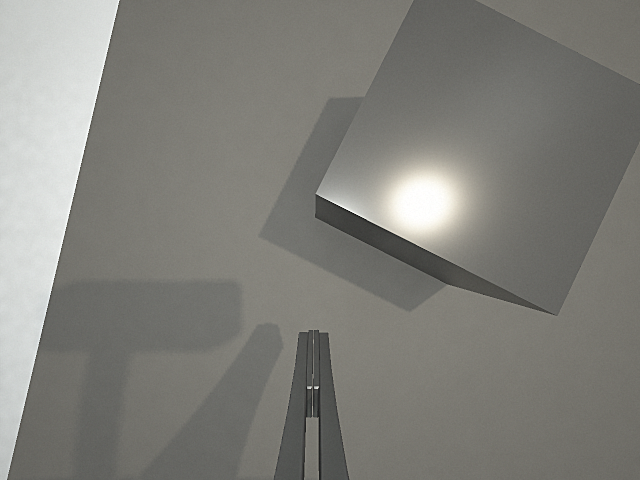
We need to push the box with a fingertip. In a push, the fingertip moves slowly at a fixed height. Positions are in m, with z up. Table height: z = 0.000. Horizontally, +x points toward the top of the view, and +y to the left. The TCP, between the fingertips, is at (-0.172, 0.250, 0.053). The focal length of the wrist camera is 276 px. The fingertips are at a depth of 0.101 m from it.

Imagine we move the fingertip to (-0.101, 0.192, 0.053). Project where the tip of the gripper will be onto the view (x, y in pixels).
(467, 153)

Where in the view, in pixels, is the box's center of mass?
(440, 173)

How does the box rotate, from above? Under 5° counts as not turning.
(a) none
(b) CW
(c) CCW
a
